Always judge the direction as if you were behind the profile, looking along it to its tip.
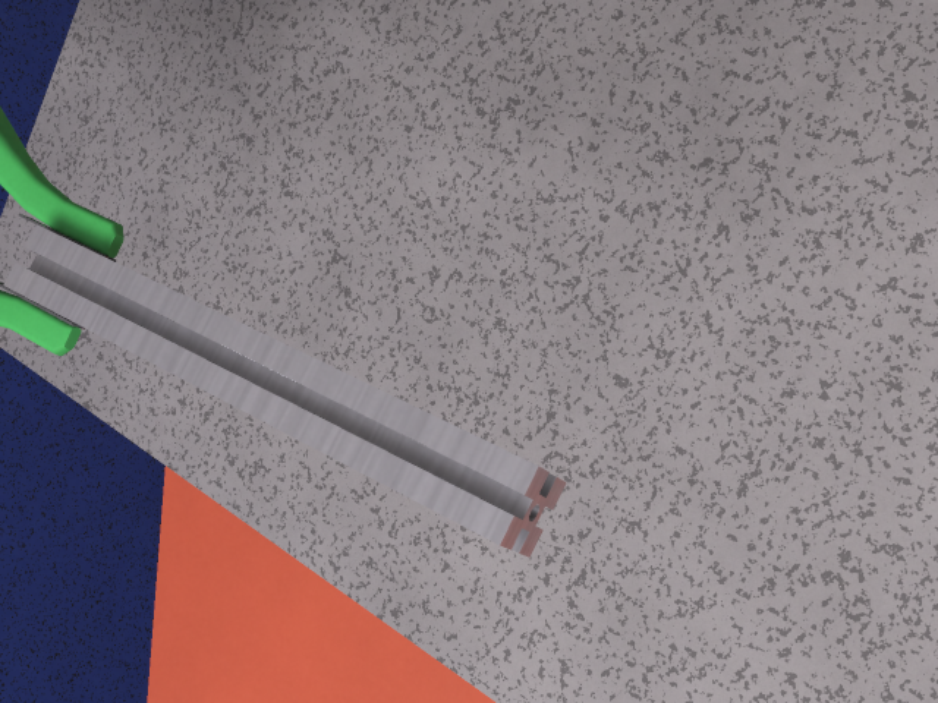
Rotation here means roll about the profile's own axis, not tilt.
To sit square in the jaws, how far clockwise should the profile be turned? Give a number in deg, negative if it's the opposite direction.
5
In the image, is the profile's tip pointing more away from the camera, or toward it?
toward
